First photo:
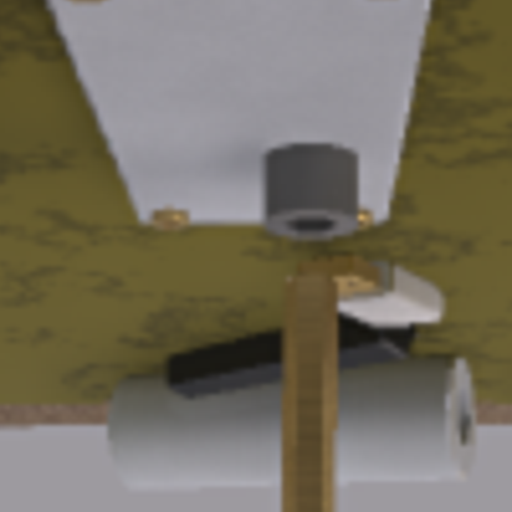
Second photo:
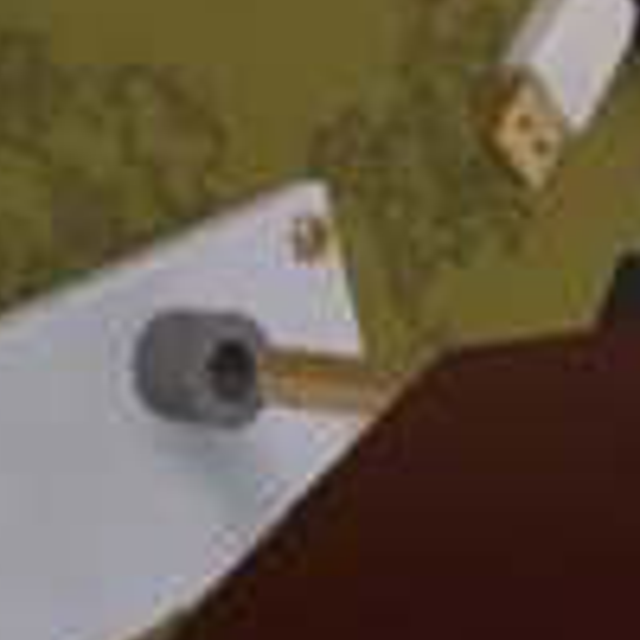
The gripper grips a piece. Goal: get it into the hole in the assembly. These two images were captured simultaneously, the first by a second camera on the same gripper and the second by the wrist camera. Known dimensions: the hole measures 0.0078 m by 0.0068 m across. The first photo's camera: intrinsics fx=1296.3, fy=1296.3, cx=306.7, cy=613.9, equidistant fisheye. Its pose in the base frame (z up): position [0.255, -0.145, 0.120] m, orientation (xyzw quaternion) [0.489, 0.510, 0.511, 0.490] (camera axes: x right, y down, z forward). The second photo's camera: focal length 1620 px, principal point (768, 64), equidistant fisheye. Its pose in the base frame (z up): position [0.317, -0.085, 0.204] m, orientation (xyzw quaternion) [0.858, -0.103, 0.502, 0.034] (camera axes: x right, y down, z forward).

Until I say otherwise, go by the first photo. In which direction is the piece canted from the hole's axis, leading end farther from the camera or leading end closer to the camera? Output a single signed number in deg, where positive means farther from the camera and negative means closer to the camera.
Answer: 0
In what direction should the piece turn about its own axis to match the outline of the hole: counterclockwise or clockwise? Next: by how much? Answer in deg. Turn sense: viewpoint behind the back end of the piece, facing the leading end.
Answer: Hard to tell from this view: probably between 6° clockwise and 23° counterclockwise. I'd look again from closer, or from another side.
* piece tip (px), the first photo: (310, 277)
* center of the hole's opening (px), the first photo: (310, 224)
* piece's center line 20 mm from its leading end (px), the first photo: (309, 422)
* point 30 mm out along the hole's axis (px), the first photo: (311, 439)
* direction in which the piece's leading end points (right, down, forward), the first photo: [0.01, -1.00, 0.00]
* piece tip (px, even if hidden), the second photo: (278, 377)
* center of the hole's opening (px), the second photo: (231, 371)
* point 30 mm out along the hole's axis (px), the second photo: (431, 394)
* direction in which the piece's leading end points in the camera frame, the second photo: [-0.87, 0.04, 0.49]
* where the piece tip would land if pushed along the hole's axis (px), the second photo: (232, 371)
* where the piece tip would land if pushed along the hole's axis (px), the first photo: (310, 224)
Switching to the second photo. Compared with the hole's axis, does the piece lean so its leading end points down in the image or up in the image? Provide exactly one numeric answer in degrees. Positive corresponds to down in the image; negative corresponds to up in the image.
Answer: 0
